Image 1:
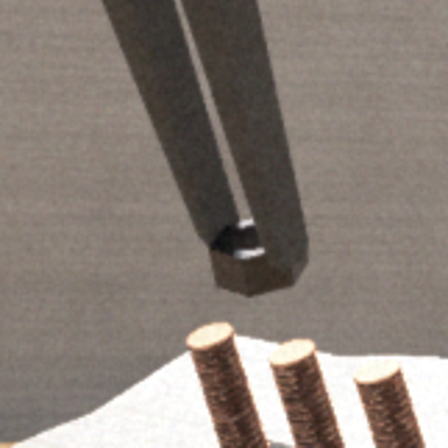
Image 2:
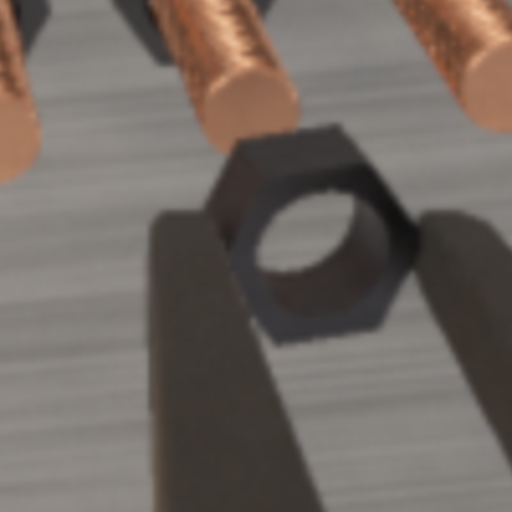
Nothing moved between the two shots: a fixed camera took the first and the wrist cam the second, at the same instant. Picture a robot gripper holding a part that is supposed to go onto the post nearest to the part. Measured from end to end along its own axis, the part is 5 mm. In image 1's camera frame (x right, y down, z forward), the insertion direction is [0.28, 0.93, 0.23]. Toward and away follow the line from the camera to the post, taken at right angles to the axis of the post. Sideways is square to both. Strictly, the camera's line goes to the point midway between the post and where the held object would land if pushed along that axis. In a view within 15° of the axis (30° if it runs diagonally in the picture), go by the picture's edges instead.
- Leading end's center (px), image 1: (263, 276)
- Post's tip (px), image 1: (290, 351)
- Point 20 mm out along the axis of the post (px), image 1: (241, 195)
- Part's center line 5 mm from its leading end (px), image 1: (255, 237)
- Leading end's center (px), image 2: (290, 210)
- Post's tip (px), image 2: (250, 115)
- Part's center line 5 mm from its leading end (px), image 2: (322, 254)
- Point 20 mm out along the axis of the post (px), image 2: (335, 303)
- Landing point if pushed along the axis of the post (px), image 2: (251, 124)
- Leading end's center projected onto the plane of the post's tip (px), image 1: (287, 353)
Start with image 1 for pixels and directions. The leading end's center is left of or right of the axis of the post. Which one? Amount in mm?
Left, 0.5 mm
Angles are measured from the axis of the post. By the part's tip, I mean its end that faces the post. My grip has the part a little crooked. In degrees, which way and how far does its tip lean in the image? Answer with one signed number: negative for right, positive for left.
6°
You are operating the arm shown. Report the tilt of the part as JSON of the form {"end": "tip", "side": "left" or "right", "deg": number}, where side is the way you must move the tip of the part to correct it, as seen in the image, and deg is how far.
{"end": "tip", "side": "right", "deg": 6}
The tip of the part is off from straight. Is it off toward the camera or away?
away
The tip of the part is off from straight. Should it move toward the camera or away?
toward
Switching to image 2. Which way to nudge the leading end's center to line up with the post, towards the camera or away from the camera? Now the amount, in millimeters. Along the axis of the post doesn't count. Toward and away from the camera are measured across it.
Towards, 0.6 mm
